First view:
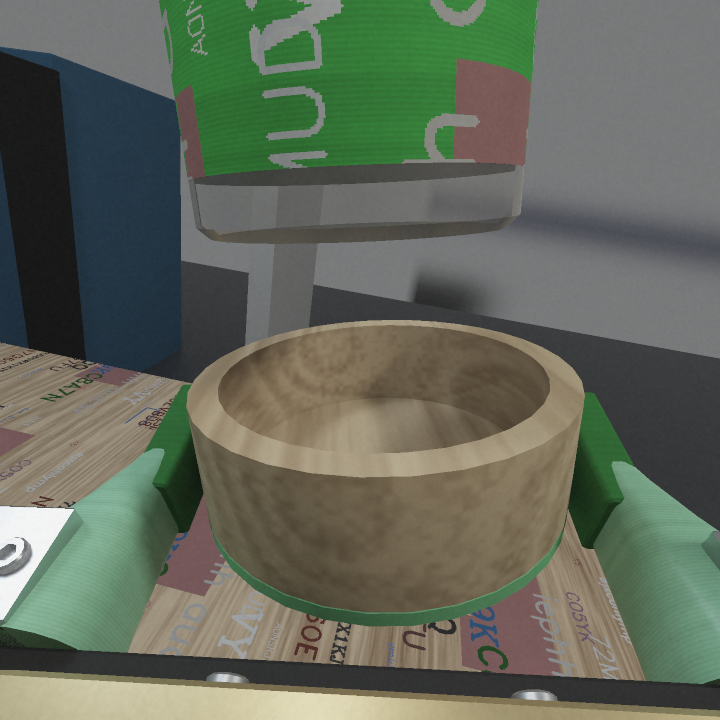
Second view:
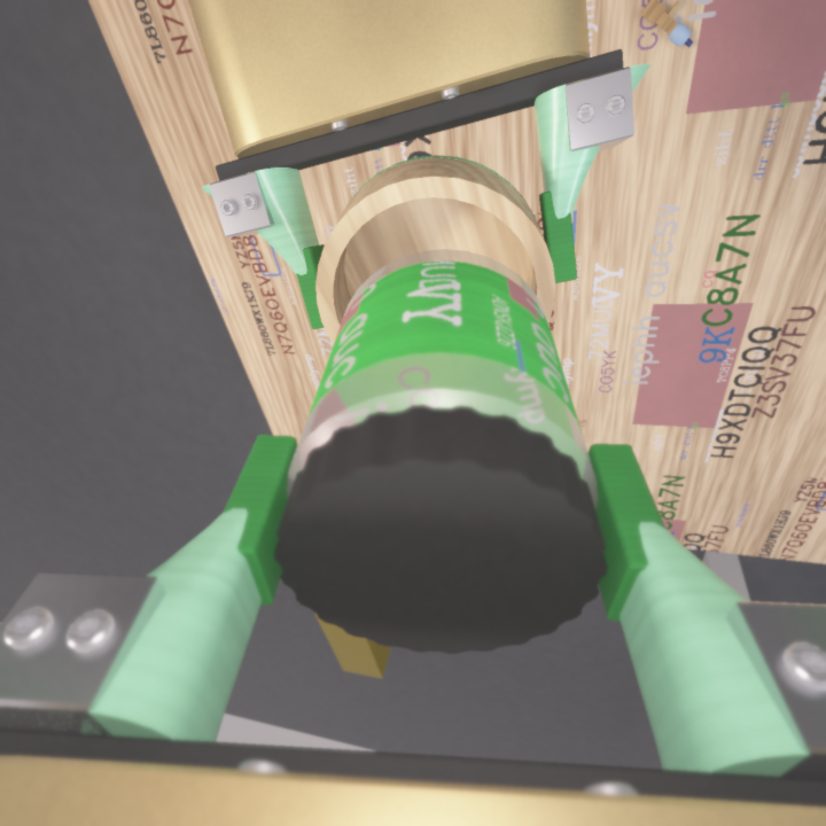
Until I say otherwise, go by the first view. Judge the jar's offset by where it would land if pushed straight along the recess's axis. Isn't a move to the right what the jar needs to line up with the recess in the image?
Yes
